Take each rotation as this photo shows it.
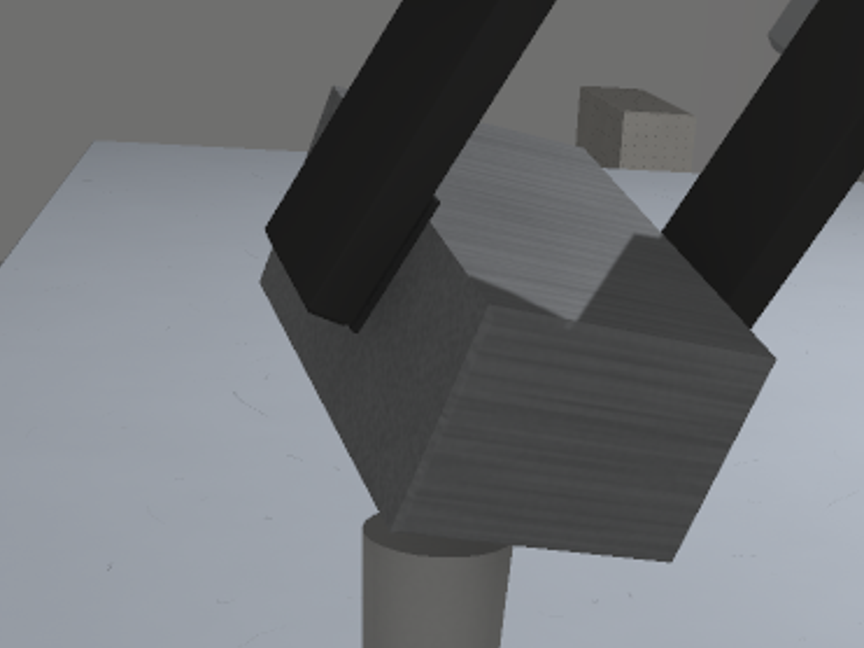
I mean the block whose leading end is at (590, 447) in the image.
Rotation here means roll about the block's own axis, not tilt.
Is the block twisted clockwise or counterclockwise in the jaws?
counterclockwise
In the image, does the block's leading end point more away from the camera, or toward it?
toward
